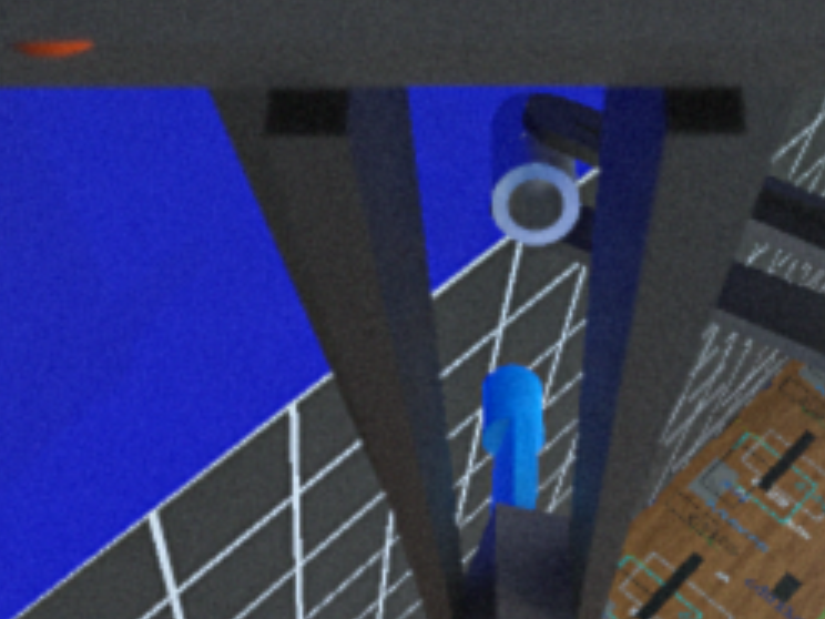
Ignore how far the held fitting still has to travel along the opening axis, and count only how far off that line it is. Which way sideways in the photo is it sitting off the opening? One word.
left
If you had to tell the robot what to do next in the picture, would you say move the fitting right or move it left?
I'd say move it right.
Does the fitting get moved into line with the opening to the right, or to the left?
right
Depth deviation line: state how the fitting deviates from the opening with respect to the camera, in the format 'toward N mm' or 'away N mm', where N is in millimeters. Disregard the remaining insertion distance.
away 11 mm
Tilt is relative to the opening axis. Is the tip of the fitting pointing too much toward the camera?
Yes
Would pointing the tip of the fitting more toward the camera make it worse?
Yes
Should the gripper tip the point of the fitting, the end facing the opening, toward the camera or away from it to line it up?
Away from it
